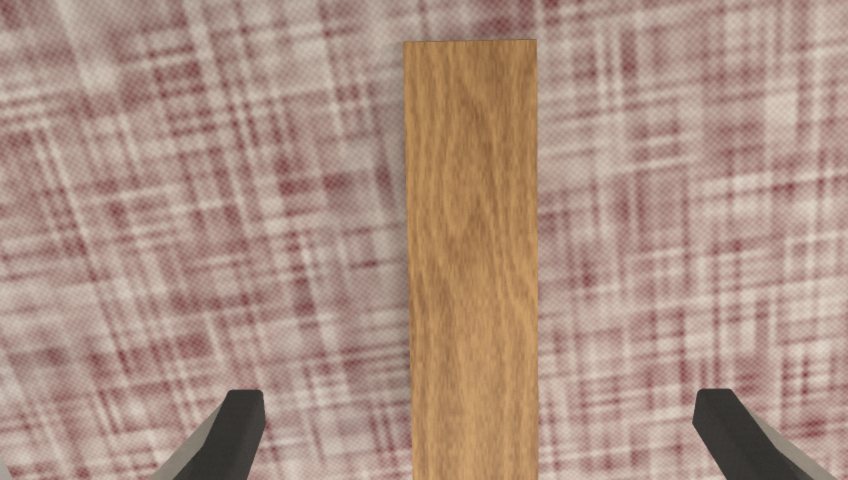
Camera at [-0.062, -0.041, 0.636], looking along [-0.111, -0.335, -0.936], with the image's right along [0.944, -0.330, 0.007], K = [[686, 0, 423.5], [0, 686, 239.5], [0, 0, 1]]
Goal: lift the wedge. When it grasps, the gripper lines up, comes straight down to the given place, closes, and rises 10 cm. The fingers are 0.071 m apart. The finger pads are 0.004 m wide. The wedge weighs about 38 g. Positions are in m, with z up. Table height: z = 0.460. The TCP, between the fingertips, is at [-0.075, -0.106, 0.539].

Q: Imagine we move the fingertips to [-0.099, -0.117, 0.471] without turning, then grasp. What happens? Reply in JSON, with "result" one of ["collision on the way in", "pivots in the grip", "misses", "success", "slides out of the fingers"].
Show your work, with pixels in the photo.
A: Open fingertips: [253, 317] and [518, 317]
Their height above the table: 0.011 m
Way in: a finger hits the wedge at [537, 347].
Answer: {"result": "collision on the way in"}
